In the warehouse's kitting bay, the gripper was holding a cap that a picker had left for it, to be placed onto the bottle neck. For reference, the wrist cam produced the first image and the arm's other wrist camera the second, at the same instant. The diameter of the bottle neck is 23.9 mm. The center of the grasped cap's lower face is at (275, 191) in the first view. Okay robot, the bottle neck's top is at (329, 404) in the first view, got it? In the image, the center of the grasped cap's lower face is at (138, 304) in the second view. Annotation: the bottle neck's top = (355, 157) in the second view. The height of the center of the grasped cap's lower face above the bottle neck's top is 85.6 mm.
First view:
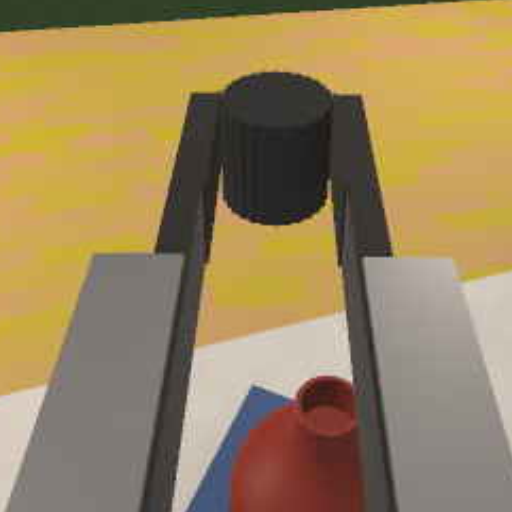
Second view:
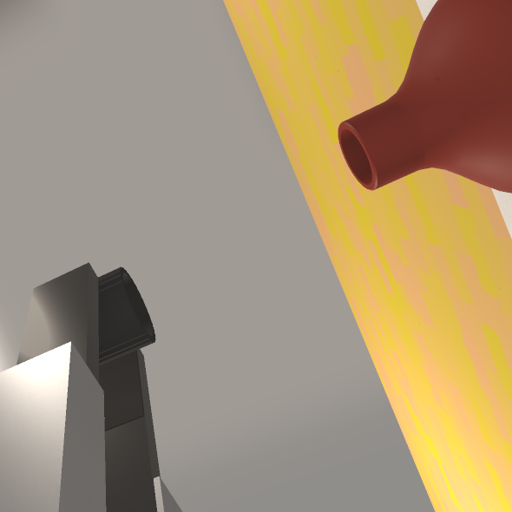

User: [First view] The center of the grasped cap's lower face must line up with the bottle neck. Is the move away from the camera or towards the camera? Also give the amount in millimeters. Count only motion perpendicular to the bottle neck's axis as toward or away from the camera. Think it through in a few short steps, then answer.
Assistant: The first view: leading end at (275, 191), bottle neck at (329, 404)
The second view: leading end at (138, 304), bottle neck at (355, 157)
Let g be the gap along the axis, d the offset away from the first view's camera, and s the offset to the right in the first view
s ≈ -20.1 mm
In the first view it looks 54.2 mm out along the axis: 0.61 g + 0.79 d + 0.05 s = 54.2
In the second view it looks 85.7 mm out along the axis: 0.96 g + 0.25 d - 0.13 s = 85.7
Solving: g = 85.6 mm, d = 3.8 mm
=> Towards, 3.8 mm
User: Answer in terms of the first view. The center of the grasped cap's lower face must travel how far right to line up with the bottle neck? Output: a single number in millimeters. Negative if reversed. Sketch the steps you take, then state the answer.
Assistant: Leading end at (275, 191), bottle neck at (329, 404)
Gap along the axis ≈ 85.6 mm
Pushed straight on, it lands at (271, 390)
Its miss has a component of 58.5 px left
Scale that way ≈ 2.91 px/mm
Offset = 58.5 / 2.91 = 20.1 mm
=> 20.1
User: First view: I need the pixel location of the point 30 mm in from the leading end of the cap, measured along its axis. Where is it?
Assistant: (276, 102)
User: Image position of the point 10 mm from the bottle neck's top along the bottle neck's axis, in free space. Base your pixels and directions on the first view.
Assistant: (330, 384)
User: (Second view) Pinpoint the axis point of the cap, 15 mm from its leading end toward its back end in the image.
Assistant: (102, 319)
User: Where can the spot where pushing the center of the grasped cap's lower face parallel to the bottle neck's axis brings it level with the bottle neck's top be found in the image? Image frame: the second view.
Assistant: (364, 204)
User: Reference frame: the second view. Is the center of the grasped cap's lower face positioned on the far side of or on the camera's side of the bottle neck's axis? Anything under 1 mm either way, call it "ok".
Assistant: Far side
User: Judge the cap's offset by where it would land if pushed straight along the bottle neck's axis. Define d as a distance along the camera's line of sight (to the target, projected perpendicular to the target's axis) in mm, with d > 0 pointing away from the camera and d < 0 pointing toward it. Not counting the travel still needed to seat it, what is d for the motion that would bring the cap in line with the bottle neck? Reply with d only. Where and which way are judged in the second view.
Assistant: -13.5
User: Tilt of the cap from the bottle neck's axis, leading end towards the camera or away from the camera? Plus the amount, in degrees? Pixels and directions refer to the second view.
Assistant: 0°
